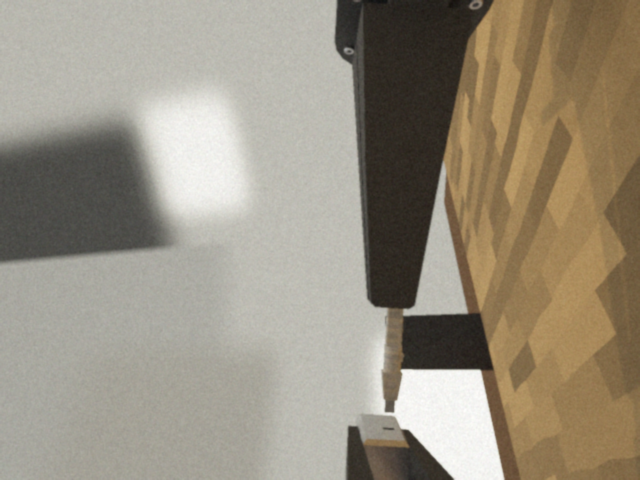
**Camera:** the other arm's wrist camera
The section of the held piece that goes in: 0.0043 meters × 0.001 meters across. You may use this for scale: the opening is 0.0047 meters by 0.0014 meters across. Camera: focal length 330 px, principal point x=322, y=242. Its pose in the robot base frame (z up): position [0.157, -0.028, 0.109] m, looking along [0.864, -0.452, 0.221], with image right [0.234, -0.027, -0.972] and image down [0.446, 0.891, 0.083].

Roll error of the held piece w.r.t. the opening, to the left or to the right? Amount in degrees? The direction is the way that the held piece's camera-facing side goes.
Can't tell exactly from this view: probably between 9.0° left and 34.0° right. I'd look again from closer, or from another side.

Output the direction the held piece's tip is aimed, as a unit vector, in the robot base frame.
[0.42, 0.90, 0.14]

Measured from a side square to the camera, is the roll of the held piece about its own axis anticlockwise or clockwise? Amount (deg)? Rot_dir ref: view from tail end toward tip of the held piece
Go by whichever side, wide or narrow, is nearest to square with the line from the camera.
Can't tell exactly from this view: somewhere between 25.0° clockwise and 18.0° anticlockwise. A closer look or another angle would help.

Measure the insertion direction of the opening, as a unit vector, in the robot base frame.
[0.42, 0.90, 0.14]

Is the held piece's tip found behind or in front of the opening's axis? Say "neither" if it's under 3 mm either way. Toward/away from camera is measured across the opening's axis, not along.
neither

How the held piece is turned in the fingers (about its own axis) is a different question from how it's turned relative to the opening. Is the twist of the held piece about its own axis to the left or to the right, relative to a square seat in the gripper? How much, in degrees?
Hard to tell from this view: somewhere between 15.0° left and 28.0° right. I'd look again from closer, or from another side.

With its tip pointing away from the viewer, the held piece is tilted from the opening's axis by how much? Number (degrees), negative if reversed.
0.0

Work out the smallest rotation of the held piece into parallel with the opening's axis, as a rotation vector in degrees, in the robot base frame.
[0, 0, 0]
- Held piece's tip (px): x=389, y=412
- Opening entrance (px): x=388, y=428
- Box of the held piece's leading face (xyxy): [384, 411, 394, 413]
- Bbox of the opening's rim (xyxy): [382, 427, 394, 429]
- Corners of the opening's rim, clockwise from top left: x=382, y=427, x=393, y=428, x=394, y=429, x=383, y=429
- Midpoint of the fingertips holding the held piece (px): x=389, y=306
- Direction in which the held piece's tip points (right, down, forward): [-0.06, 1.00, -0.01]
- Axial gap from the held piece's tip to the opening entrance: 0.67 cm
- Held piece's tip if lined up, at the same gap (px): x=389, y=412
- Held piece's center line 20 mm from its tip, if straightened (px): x=392, y=364
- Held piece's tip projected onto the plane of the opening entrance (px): x=388, y=428
